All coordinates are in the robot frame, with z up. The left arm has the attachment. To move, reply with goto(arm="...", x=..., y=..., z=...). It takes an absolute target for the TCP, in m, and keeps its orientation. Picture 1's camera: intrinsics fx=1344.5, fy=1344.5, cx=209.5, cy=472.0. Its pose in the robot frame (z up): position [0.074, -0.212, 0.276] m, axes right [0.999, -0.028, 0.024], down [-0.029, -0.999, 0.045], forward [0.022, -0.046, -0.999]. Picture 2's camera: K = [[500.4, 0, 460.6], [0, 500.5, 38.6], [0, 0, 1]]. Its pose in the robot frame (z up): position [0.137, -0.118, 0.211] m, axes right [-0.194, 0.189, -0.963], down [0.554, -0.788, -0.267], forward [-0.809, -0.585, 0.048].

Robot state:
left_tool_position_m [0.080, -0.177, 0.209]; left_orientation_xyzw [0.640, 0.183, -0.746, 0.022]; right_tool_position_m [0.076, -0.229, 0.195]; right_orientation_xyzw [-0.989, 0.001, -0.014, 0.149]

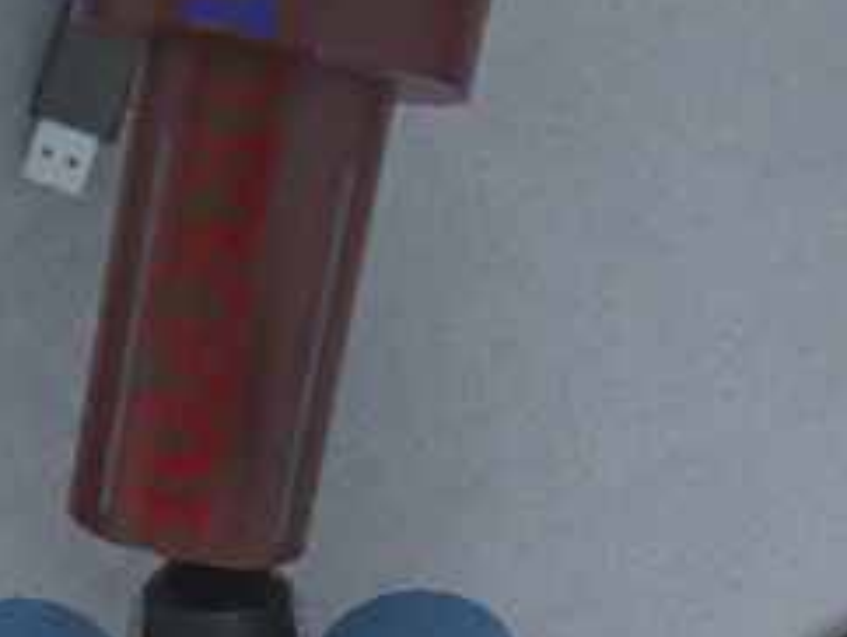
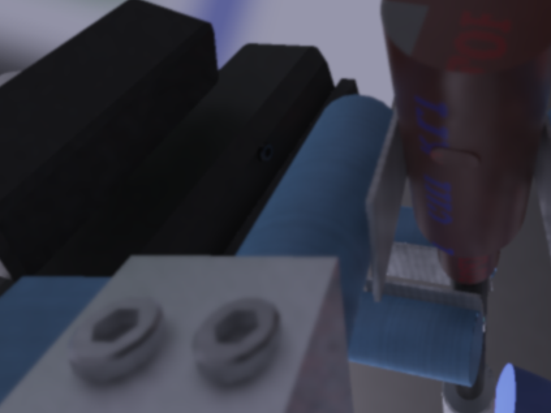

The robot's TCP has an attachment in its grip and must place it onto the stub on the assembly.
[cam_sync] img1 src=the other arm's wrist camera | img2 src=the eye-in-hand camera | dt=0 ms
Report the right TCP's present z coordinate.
0.195 m

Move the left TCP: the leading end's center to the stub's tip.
goto(arm="left", x=0.082, y=-0.178, z=0.208)

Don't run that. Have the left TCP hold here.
goto(arm="left", x=0.080, y=-0.177, z=0.209)
